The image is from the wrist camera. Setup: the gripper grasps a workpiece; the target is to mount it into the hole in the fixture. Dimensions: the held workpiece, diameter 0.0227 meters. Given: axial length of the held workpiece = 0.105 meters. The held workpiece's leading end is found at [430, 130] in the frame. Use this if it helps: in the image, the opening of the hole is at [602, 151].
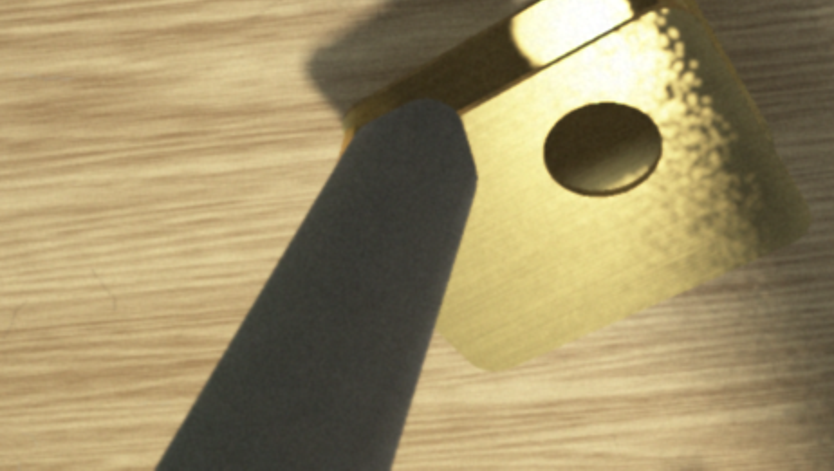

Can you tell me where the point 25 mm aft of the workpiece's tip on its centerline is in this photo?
[392, 215]
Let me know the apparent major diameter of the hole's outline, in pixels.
121 px
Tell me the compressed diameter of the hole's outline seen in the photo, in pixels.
96 px
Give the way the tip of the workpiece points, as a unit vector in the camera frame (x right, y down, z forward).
[0.12, -0.44, 0.89]
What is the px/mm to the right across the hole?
5.3
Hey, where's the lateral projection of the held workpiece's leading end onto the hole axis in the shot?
[604, 159]
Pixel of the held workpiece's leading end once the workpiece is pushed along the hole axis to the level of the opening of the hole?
[431, 122]
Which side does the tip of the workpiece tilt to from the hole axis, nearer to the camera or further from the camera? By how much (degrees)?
Further, 4°
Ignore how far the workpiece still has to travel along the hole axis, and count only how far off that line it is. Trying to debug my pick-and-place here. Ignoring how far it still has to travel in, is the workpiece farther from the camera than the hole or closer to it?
Closer
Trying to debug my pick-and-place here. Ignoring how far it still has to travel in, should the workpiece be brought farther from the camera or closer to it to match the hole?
Farther
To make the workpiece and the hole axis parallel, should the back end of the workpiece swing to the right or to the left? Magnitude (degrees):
Right, 9°
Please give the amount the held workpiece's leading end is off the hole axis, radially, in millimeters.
33 mm
